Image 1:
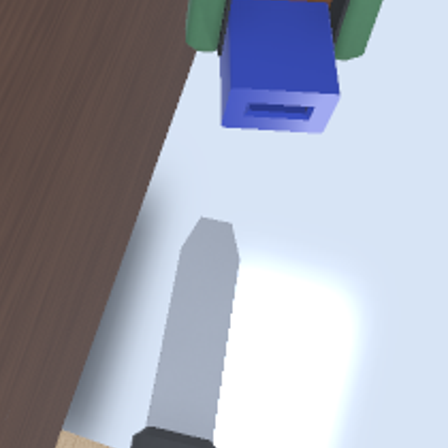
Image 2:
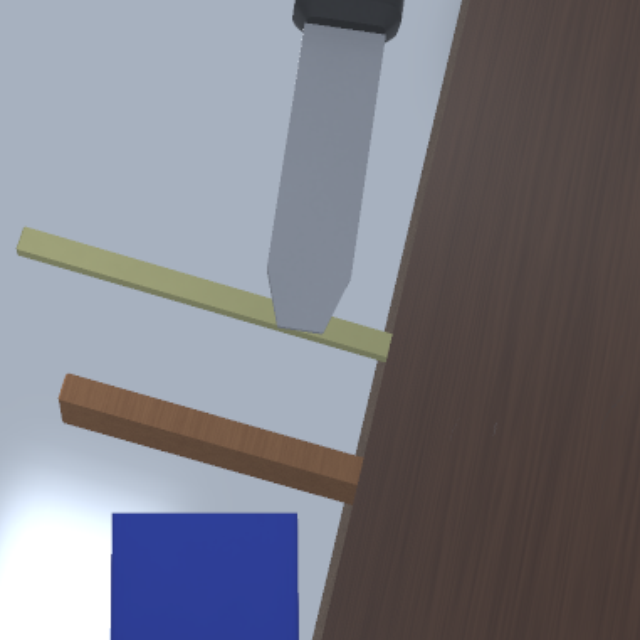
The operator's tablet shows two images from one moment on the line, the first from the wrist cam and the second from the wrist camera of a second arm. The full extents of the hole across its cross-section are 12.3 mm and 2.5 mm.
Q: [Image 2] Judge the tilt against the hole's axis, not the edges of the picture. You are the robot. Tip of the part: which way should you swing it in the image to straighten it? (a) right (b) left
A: a
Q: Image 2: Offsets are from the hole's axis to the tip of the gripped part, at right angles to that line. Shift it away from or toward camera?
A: Toward
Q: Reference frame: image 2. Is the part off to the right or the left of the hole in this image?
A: The right
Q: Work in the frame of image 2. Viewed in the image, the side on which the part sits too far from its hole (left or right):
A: Right
